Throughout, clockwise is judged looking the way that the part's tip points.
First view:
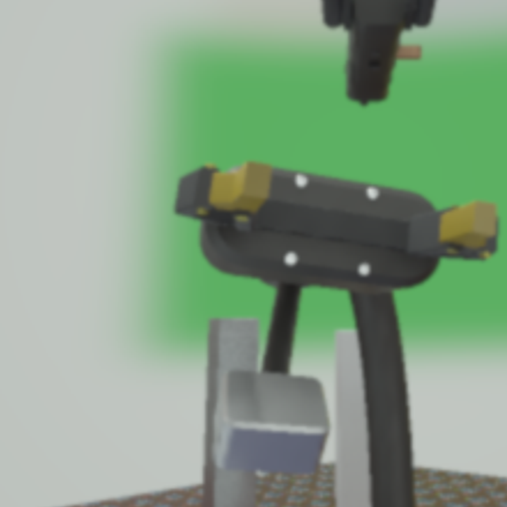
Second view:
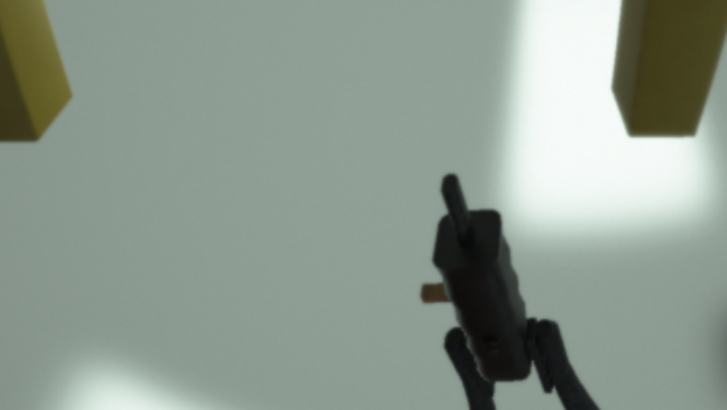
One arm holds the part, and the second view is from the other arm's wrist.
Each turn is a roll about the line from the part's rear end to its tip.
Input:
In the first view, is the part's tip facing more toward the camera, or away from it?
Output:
away
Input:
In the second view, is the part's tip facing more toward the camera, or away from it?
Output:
toward
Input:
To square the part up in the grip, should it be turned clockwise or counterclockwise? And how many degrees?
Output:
0°
